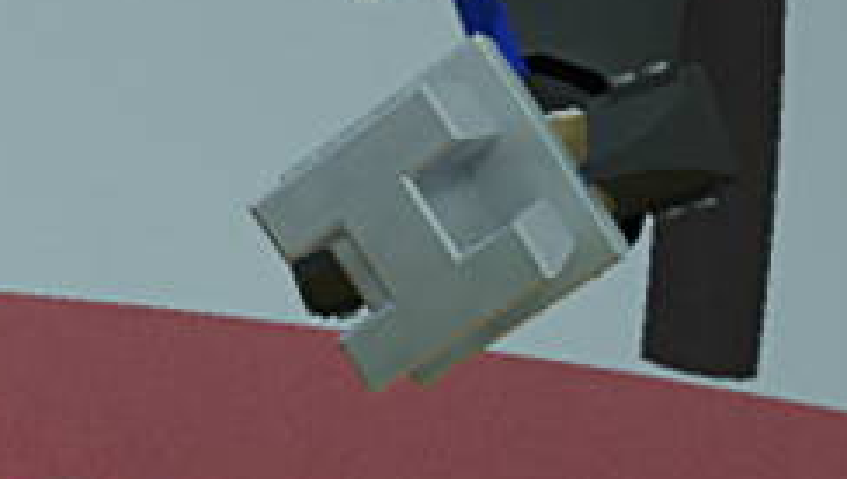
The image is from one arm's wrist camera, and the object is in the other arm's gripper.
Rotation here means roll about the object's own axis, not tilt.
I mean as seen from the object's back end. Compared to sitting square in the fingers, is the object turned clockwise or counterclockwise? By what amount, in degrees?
Clockwise, 15 degrees
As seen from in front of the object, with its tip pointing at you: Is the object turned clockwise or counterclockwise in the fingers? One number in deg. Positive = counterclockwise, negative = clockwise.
15
